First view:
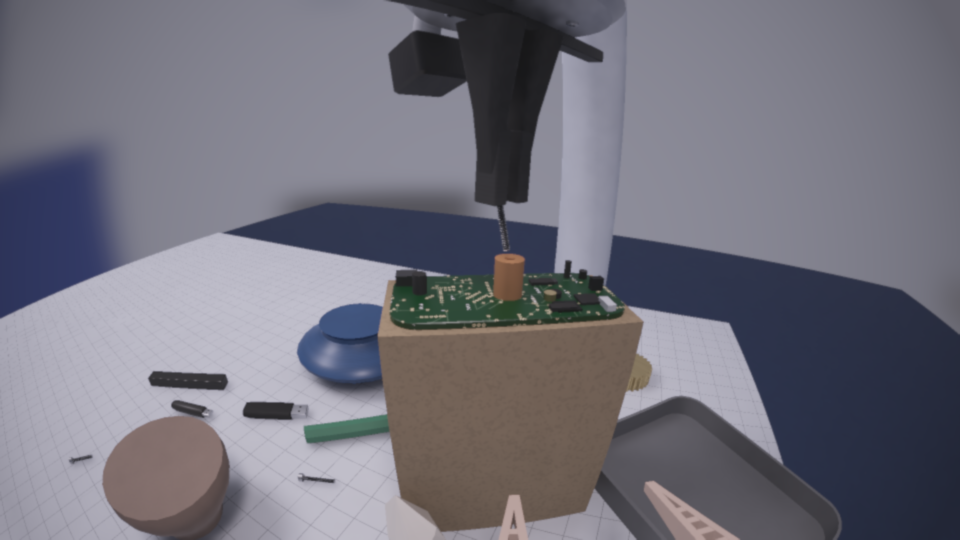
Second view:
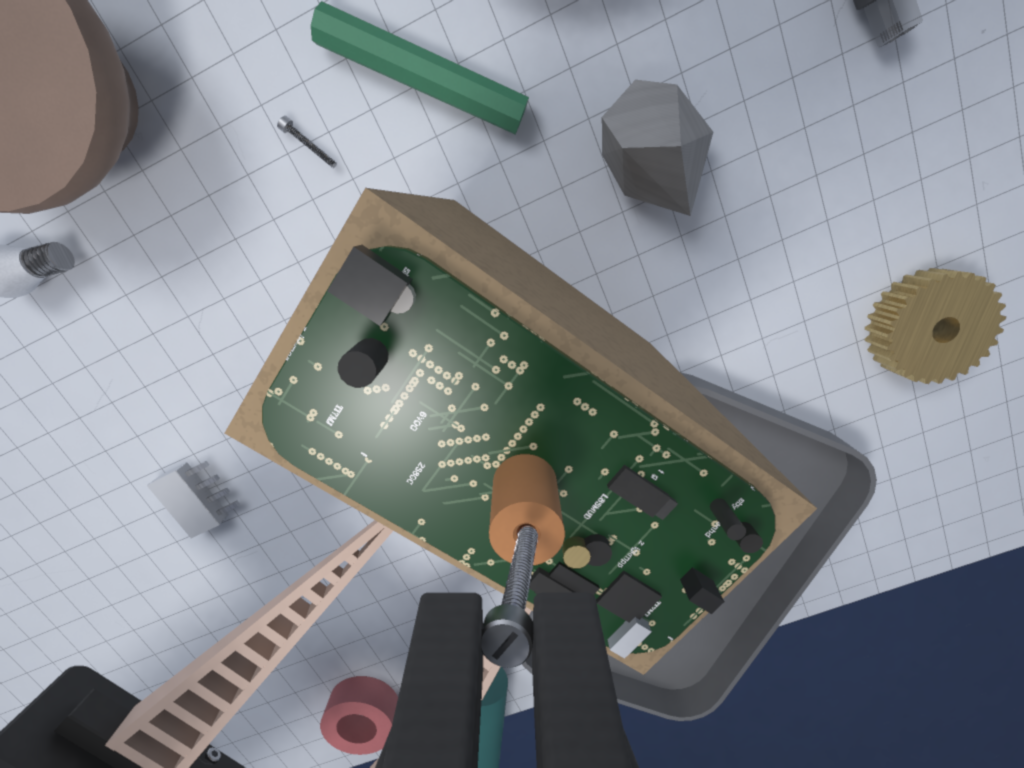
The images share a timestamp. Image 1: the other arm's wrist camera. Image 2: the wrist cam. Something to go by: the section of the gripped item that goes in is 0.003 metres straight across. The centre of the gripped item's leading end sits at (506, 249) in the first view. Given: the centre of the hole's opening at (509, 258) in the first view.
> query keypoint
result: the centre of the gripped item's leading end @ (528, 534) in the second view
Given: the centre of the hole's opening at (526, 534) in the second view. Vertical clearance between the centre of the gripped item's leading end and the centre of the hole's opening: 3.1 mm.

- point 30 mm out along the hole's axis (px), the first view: (514, 184)
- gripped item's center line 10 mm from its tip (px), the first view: (503, 226)
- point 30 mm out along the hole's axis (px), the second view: (533, 712)
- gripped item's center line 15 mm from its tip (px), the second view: (516, 593)
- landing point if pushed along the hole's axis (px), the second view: (528, 522)
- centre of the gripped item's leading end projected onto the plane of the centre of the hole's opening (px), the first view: (506, 256)
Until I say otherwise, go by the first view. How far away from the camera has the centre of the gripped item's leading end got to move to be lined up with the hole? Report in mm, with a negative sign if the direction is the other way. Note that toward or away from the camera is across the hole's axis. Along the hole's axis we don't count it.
-1.6
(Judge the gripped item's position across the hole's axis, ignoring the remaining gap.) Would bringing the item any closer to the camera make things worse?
No
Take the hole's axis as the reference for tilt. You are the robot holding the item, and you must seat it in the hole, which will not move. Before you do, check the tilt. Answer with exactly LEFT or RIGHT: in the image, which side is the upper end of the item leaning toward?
LEFT
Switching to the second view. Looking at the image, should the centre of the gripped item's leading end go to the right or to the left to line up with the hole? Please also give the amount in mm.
0.3 mm left
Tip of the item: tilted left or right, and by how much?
Right by 7°
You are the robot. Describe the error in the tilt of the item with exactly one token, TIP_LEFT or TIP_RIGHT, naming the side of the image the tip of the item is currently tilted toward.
TIP_RIGHT
